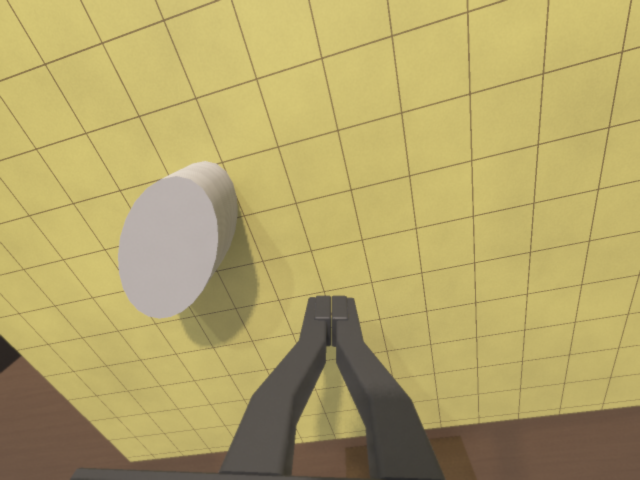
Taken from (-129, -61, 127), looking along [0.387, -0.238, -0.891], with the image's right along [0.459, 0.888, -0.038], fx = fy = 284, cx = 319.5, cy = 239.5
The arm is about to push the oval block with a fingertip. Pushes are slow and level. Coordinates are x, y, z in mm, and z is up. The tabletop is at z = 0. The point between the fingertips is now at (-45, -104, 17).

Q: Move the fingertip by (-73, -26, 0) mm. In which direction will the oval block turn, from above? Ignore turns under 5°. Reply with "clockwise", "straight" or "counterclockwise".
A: counterclockwise

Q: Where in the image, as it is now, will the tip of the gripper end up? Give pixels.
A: (197, 206)

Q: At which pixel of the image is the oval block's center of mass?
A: (181, 242)

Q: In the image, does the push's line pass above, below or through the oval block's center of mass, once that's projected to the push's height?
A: Above it
